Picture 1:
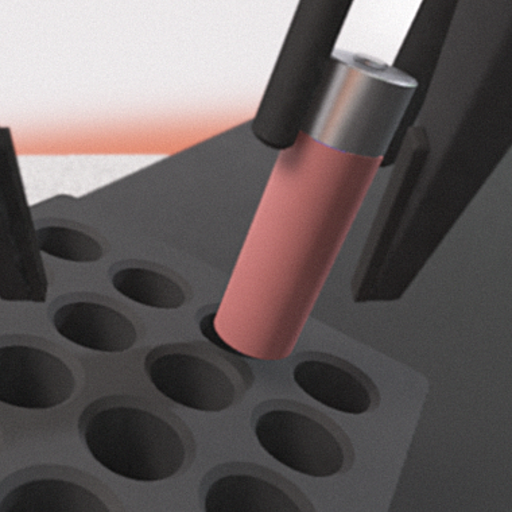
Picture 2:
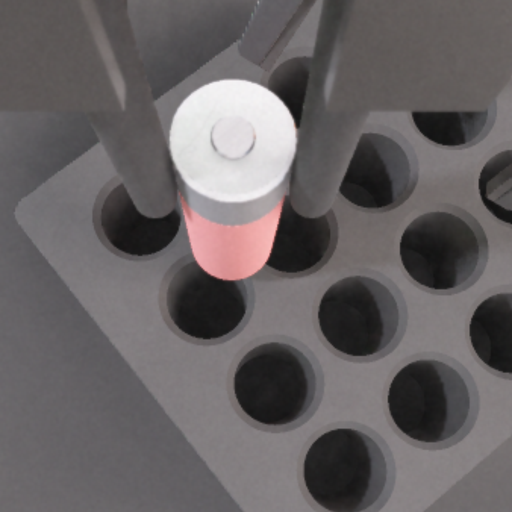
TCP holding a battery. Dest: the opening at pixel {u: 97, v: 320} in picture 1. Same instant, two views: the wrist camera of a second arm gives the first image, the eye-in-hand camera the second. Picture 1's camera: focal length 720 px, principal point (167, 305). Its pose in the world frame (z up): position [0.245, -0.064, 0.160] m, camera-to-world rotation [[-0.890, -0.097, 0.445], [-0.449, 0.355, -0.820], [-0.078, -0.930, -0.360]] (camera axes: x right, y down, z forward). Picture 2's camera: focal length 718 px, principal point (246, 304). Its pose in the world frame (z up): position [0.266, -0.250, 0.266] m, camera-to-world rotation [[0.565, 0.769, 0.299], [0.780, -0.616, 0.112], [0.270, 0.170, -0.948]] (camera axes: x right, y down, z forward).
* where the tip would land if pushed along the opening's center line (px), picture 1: (241, 361)
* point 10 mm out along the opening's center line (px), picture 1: (106, 288)
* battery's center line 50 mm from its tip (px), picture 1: (330, 154)
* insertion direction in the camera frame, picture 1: [-0.28, 0.82, 0.51]
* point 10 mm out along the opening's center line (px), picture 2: (367, 309)
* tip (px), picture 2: (231, 240)
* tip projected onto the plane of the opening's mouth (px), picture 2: (231, 248)
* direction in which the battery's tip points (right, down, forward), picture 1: [-0.28, 0.82, 0.51]
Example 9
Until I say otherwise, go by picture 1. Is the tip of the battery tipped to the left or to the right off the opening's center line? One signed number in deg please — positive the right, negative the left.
0
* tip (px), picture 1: (253, 335)
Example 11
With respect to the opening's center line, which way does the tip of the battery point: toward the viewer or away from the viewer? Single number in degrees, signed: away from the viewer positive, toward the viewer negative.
0
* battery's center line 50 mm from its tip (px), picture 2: (232, 178)
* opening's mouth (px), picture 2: (359, 314)
